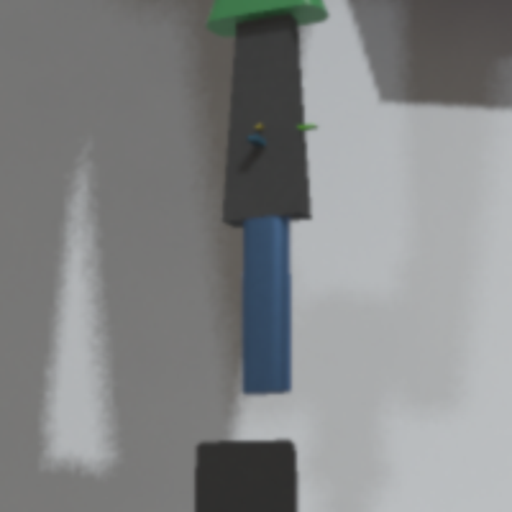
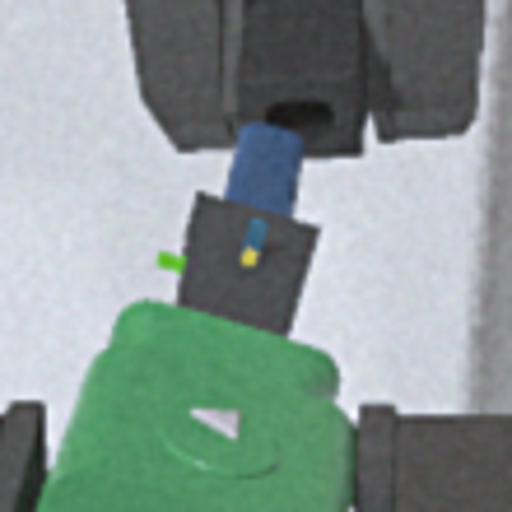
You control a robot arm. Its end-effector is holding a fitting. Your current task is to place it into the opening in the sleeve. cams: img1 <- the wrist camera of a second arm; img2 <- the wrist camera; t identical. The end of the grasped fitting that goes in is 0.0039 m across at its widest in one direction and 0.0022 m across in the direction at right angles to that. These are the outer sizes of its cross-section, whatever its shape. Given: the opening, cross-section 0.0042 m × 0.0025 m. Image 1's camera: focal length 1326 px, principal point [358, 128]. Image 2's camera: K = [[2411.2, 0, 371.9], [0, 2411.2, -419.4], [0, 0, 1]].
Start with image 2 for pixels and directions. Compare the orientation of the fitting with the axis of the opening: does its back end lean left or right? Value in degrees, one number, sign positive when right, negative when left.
-1
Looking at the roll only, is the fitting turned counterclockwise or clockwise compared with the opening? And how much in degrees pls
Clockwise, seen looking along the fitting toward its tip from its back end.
clockwise, 21 degrees
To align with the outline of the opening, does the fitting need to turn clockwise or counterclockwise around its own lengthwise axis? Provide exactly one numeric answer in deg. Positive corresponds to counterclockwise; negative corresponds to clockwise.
21
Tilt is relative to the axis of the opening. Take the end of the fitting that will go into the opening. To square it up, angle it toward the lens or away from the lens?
Toward the lens
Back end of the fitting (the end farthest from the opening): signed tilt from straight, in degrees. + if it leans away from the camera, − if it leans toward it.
-5°
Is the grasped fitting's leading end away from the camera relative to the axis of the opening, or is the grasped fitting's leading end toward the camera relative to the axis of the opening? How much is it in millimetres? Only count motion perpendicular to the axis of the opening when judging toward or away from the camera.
0.0 mm
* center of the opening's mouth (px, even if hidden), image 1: [247, 446]
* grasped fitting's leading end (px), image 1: [266, 392]
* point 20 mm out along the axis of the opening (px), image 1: [250, 192]
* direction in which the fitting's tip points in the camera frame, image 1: [0.02, 0.95, -0.32]
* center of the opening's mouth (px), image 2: [299, 120]
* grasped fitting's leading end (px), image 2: [271, 145]
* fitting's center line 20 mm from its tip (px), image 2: [242, 279]
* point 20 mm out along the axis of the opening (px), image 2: [280, 282]
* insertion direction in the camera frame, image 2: [0.02, -0.18, 0.98]
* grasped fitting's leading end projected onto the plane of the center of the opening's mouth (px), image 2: [275, 117]
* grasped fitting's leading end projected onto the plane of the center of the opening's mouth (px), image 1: [266, 445]
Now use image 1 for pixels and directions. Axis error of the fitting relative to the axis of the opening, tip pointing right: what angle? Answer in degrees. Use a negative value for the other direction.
0
